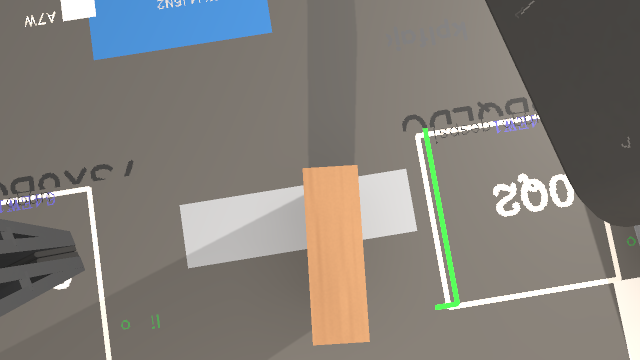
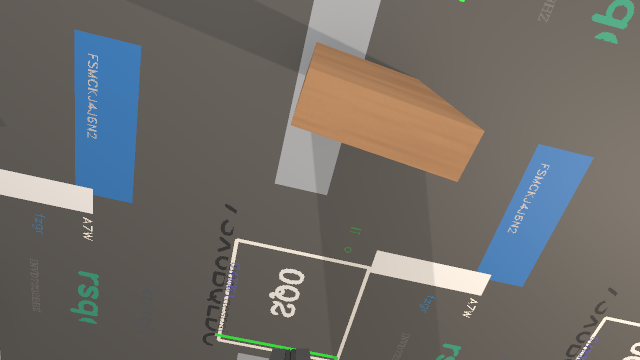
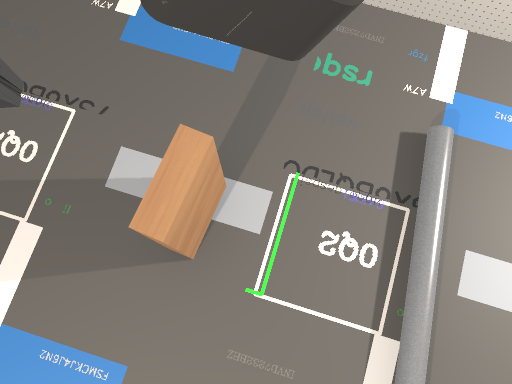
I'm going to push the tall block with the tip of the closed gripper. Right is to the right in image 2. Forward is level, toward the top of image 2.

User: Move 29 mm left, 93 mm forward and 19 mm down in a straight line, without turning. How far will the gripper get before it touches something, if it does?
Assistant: All the way
